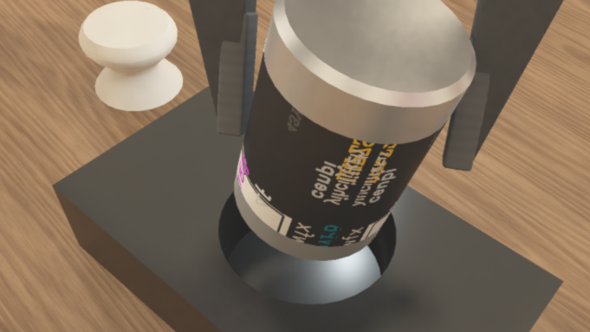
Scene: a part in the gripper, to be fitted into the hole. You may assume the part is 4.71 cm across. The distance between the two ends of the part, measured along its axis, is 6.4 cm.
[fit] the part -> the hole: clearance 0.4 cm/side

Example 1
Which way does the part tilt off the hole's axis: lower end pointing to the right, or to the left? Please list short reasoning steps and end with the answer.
Lower end at [308, 199]
50 mm back along its center line: [359, 74]
If it were straight, that would be at [320, 63]
The difference has a component of 39.7 px to the right
At about 4.17 px/mm, that's 39.7 / 4.17 = 9.5 mm
Its top leans asin(9.5 / 50) = 11° that way, so its lower end points to the left
Answer: left

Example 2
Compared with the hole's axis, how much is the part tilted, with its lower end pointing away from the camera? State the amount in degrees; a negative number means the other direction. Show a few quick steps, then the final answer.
If it were straight, the part would be seen about 41° from end-on
It's seen about 40° from end-on
Its top leans 41 - 40 = 1° nearer to the camera, so its lower end points further from the camera
Answer: 1

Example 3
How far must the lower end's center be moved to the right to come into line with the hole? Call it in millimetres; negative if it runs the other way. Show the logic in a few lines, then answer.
Lower end at [308, 199], hole at [307, 226]
Gap along the axis ≈ 4.3 mm
Pushed straight in, it lands at [307, 207]
Its miss has a component of 1.7 px to the left
Scale that way ≈ 3.19 px/mm
Offset = 1.7 / 3.19 = 0.5 mm
Answer: 0.5

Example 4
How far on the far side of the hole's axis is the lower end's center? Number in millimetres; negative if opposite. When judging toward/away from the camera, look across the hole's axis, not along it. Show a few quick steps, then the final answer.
Lower end at [308, 199], hole at [307, 226]
Gap along the axis ≈ 4.3 mm
Pushed straight in, it lands at [307, 207]
Its miss has a component of 18.6 px further from the camera
Scale that way ≈ 2.49 px/mm
Offset = 18.6 / 2.49 = 7.5 mm
Answer: 7.5

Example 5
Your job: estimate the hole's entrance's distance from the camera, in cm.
17.4 cm

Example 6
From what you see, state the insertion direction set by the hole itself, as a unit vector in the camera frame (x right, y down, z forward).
[-0.04, 0.60, 0.80]

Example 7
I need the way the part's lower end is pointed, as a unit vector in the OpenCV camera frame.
[-0.23, 0.55, 0.81]

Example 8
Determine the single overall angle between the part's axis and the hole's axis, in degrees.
11°

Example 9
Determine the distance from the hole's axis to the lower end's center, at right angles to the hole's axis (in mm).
7.5 mm
